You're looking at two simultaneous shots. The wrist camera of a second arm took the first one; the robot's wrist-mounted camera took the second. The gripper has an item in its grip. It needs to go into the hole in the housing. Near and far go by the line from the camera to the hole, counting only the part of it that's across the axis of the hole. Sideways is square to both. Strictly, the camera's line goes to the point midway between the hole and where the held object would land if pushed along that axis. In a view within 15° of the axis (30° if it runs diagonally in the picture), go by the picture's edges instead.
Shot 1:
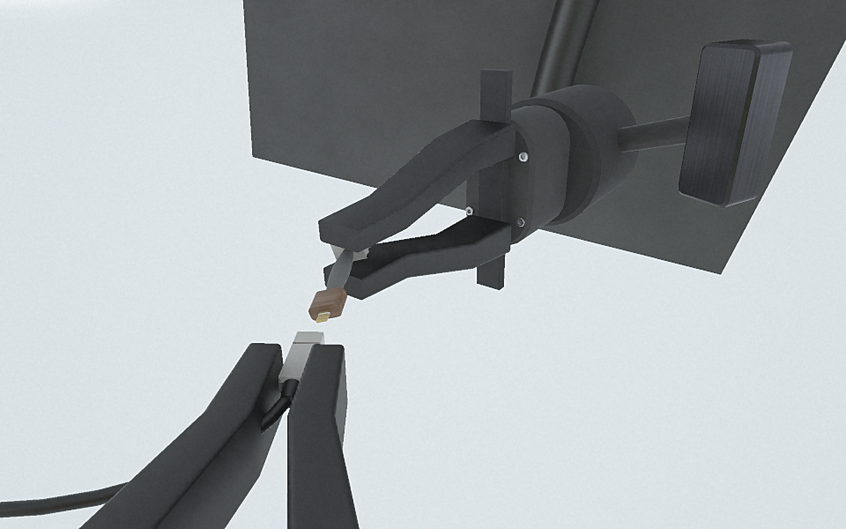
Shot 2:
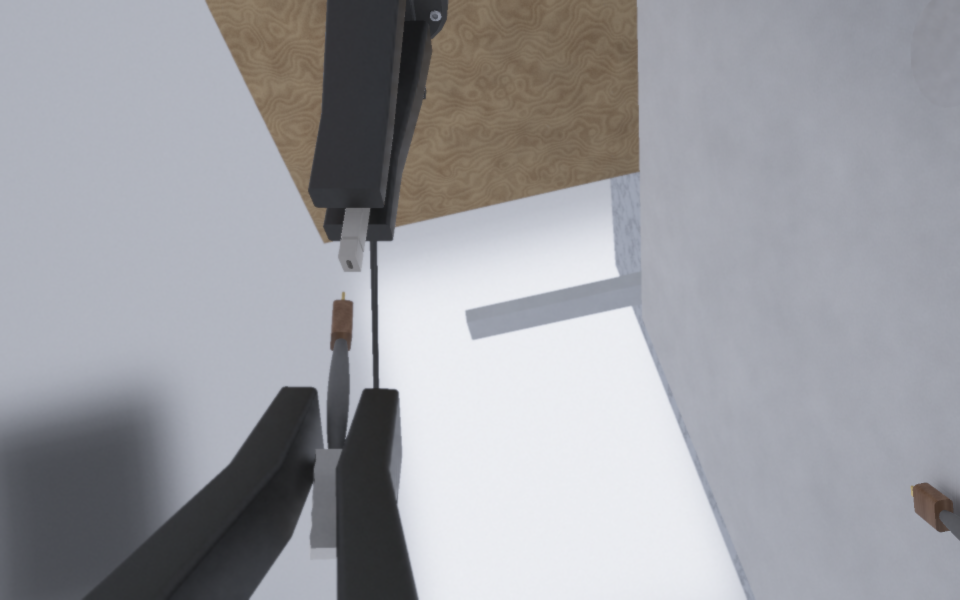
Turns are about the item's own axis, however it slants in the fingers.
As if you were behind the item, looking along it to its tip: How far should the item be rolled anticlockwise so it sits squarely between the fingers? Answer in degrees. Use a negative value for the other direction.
14

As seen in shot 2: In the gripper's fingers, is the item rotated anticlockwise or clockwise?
clockwise

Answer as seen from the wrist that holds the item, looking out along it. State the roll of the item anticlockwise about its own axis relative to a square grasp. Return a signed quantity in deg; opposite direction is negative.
-14
